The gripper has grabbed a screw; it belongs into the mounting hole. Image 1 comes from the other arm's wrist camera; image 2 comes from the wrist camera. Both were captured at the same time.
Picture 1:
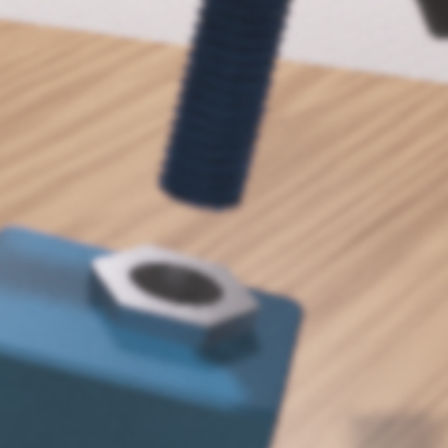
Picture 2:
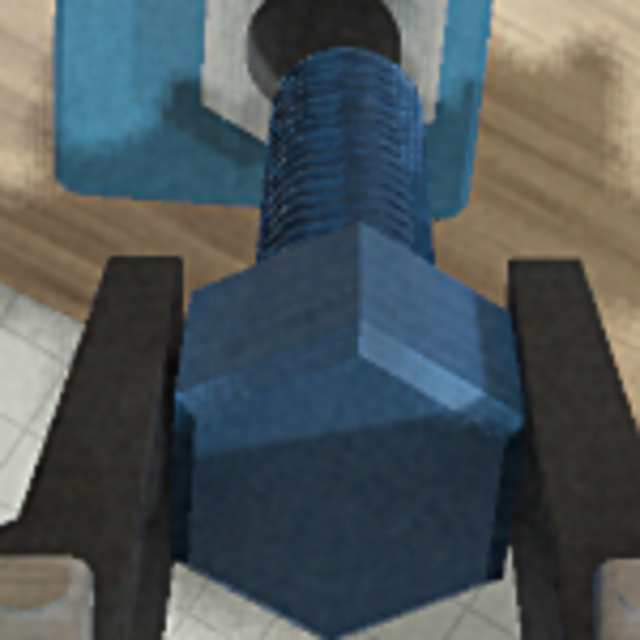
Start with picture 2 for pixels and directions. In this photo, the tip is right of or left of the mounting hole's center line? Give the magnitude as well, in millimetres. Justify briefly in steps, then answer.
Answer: Tip at (346, 115), mounting hole at (323, 50)
Gap along the axis ≈ 16.6 mm
Pushed straight in, it lands at (346, 51)
Its miss has a component of 23.4 px right
Scale that way ≈ 9.08 px/mm
Offset = 23.4 / 9.08 = 2.6 mm
So: right, 2.6 mm
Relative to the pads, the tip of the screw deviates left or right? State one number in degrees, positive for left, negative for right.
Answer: 0
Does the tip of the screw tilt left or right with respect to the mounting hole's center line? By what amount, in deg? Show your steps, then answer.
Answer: Tip at (346, 115)
50 mm back along its center line: (344, 383)
If it were straight, that would be at (344, 384)
The difference has a component of 0.0 px left
At about 12.68 px/mm, that's 0.0 / 12.68 = 0.0 mm
Its rear end leans asin(0.0 / 50) = 0° that way
So: 0 deg
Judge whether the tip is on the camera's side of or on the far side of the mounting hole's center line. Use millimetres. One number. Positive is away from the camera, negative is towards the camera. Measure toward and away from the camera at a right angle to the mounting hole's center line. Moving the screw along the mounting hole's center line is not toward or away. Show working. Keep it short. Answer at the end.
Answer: Picture 2: tip at (346, 115), mounting hole at (323, 50)
Picture 1: tip at (199, 193), mounting hole at (176, 283)
Let g be the gap along the axis, d the offset away from picture 2's camera, and s the offset to the right in picture 2
s ≈ 2.6 mm
In picture 2 it looks 6.6 mm out along the axis: 0.39 g + 0.92 d - 0.01 s = 6.6
In picture 1 it looks 16.2 mm out along the axis: 0.91 g + 0.42 s = 16.2
Solving: g = 16.6 mm, d = 0.2 mm
So: 0.2
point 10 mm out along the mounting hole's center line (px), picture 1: (188, 233)
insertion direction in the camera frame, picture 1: [-0.28, 0.89, 0.36]
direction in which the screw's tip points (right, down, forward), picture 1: [-0.28, 0.89, 0.36]
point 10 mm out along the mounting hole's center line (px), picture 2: (322, 87)
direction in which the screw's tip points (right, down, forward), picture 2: [-0.01, -0.46, 0.89]
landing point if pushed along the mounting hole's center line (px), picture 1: (178, 278)
